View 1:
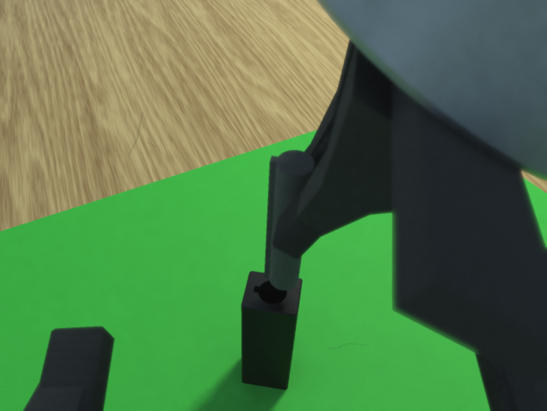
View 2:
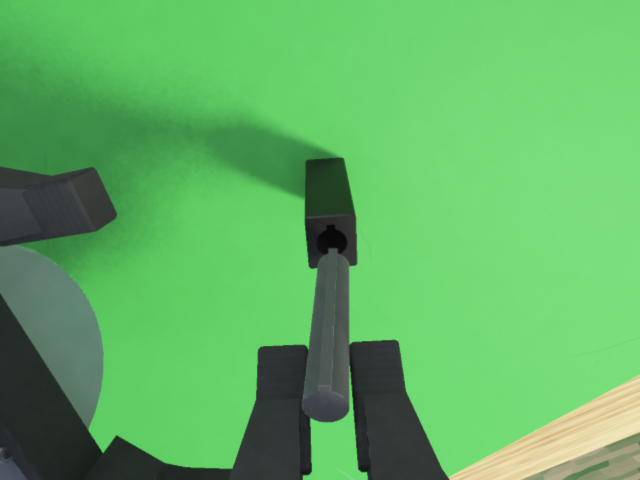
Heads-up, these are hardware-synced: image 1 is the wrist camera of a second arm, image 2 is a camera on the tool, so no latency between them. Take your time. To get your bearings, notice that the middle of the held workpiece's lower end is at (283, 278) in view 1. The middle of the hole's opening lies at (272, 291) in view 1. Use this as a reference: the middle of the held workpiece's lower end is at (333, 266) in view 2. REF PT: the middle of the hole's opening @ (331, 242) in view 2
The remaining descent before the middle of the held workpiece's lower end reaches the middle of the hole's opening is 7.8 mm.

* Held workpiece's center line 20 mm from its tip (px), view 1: (287, 238)
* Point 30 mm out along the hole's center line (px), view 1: (277, 226)
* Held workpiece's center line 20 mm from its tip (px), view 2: (331, 311)
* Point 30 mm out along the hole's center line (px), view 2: (337, 305)
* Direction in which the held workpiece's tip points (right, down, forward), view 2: [0.05, -0.51, 0.86]
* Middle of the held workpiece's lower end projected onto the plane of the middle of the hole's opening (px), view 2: (332, 252)
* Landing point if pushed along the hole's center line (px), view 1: (282, 293)
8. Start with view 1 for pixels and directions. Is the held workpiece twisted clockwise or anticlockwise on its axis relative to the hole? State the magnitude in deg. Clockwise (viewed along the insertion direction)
1° clockwise
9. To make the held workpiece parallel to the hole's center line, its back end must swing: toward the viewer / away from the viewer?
Away
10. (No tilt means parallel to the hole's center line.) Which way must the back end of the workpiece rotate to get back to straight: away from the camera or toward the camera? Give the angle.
Away from the camera, 5°
